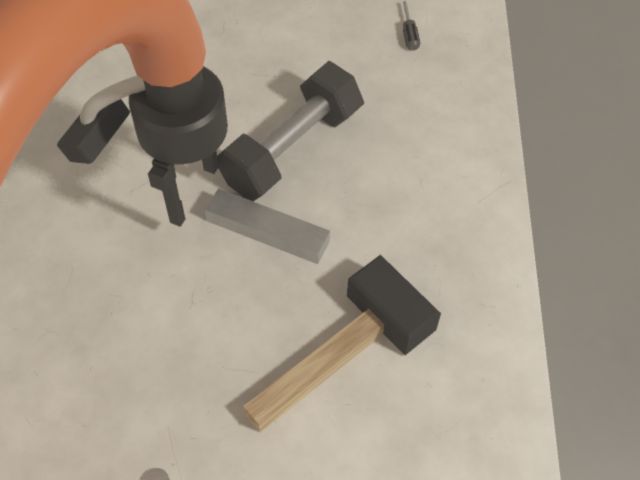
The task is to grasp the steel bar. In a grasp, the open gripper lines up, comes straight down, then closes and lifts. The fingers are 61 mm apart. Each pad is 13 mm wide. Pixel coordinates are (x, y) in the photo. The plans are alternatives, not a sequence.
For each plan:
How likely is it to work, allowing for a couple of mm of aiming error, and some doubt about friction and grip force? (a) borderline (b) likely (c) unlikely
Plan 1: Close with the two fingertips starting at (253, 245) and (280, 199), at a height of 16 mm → b
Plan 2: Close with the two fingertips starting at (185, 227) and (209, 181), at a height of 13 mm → c
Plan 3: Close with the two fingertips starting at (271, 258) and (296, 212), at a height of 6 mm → b
